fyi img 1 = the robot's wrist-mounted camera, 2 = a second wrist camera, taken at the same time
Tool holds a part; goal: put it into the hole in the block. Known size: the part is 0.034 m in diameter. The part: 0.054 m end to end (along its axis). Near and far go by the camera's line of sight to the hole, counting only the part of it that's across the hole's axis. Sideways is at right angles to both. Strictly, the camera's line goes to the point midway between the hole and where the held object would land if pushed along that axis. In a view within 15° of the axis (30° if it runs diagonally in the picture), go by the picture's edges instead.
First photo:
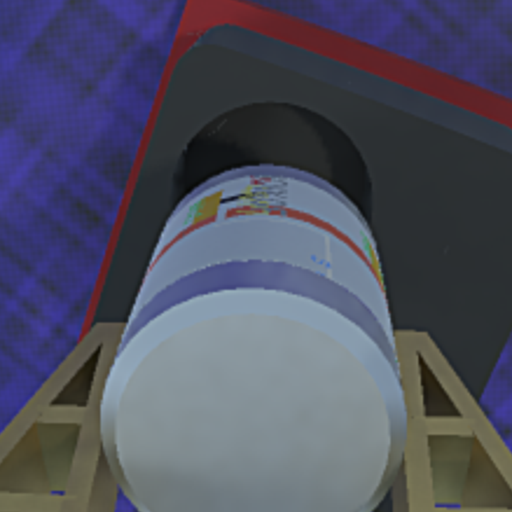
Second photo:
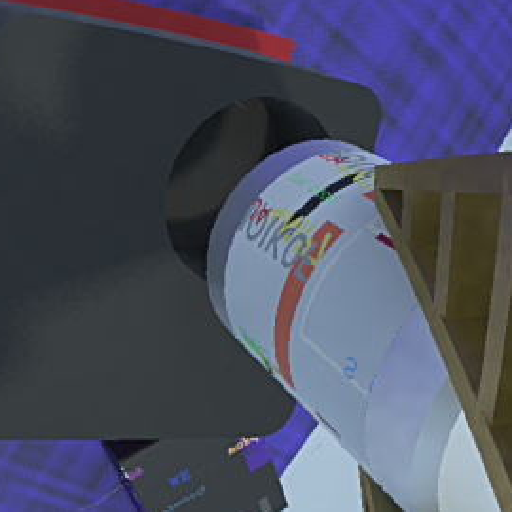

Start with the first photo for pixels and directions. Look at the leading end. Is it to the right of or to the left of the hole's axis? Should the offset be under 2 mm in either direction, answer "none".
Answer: none
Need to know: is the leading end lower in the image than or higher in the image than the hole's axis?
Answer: Lower
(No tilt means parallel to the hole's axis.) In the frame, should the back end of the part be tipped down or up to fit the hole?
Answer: up
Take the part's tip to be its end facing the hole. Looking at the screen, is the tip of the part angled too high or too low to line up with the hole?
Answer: Too high
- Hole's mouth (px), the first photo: (271,202)
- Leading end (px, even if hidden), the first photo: (267,268)
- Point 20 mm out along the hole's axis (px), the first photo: (267,234)
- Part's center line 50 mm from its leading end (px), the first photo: (253,424)
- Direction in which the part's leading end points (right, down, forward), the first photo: [0.04, -0.45, 0.89]
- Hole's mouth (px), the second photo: (256,195)
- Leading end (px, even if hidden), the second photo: (303,245)
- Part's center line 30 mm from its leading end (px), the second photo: (421,332)
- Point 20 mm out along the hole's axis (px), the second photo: (320,232)
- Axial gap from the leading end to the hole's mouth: 22.6 mm
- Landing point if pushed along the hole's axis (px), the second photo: (232,201)
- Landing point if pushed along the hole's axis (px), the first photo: (271,229)
